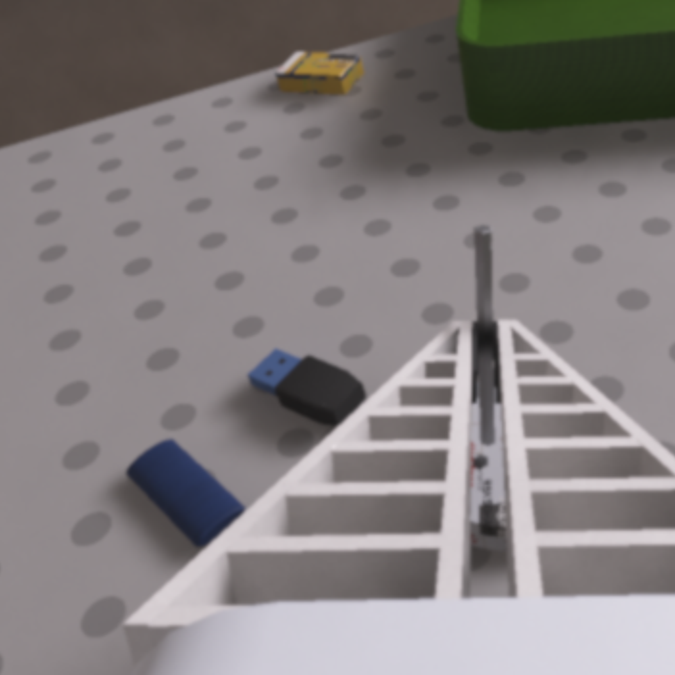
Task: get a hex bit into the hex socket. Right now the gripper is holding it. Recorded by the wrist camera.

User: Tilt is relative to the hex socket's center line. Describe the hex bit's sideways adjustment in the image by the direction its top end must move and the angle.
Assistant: Left, 6.2°
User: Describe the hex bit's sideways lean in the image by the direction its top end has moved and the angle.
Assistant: Right, 6.2°
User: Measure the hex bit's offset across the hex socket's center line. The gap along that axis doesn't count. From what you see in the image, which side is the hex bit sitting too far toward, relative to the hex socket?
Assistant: The right
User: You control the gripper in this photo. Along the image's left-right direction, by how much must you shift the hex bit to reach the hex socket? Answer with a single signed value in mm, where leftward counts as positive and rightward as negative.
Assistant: +3 mm
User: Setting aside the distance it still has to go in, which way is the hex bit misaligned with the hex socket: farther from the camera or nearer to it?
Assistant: Nearer
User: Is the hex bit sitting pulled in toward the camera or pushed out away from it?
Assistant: Pulled in toward the camera, 1 mm.
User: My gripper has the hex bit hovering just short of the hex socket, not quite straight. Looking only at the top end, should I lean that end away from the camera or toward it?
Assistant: Toward the camera.
